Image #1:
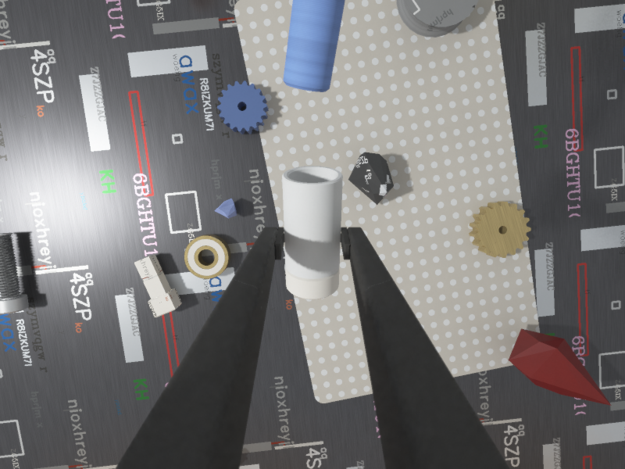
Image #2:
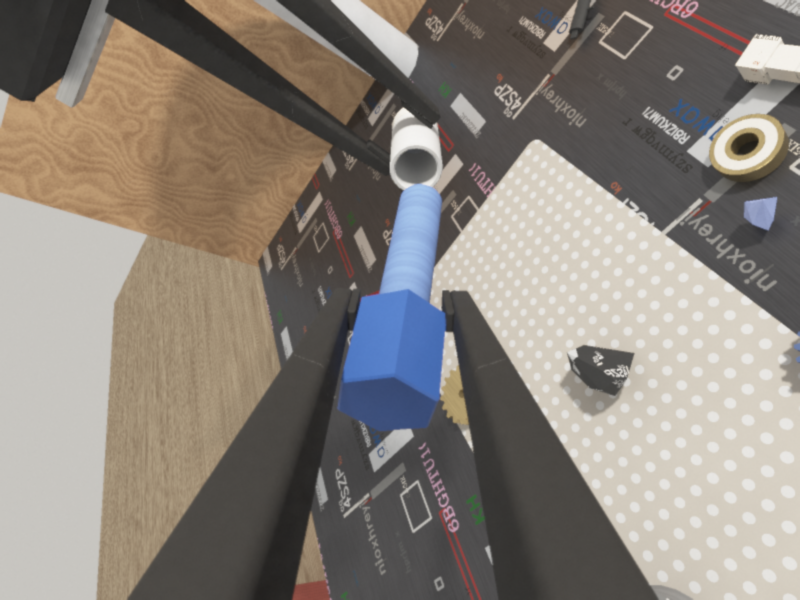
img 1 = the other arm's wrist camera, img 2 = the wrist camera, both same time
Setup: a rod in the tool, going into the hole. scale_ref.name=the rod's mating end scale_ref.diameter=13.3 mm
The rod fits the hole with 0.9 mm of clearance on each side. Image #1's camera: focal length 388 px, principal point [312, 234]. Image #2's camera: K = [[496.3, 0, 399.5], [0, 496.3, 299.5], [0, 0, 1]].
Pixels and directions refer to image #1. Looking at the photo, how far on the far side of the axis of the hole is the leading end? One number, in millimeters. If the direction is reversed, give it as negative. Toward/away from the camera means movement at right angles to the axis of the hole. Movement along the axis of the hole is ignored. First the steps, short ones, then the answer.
Image #1: leading end at [305, 87], hole at [312, 174]
Image #2: leading end at [421, 200], hole at [416, 169]
Let g be the gap along the axis, d the offset away from image #1's camera, and s the offset to the right in image #1
s ≈ -1.8 mm
In image #1 it looks 24.2 mm out along the axis: 0.95 g + 0.31 d = 24.2
In image #2 it looks 1.4 mm across the axis (right is positive): 0.75 d - 0.67 s = 1.4
Solving: g = 25.4 mm, d = 0.3 mm
Answer: 0.3
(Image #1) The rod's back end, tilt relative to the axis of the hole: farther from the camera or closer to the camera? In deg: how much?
Closer, 1°
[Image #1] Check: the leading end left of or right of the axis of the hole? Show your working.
Leading end at [305, 87], hole at [312, 174]
Gap along the axis ≈ 25.4 mm
Pushed straight in, it lands at [306, 174]
Its miss has a component of 5.9 px left
Scale that way ≈ 3.2 px/mm
Offset = 5.9 / 3.2 = 1.8 mm
Answer: Left
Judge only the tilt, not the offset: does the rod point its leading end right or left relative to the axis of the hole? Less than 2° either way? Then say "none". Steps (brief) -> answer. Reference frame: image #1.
Leading end at [305, 87]
10 mm back along its center line: [311, 48]
If it were straight, that would be at [305, 48]
The difference has a component of 6.0 px right
At about 3.69 px/mm, that's 6.0 / 3.69 = 1.6 mm
Its back end leans asin(1.6 / 10) = 9° that way, so its leading end points left
Answer: Left
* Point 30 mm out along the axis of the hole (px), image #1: [312, 70]
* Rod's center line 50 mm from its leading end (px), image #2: [401, 317]
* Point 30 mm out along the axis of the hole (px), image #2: [417, 211]
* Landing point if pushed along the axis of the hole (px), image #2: [419, 166]
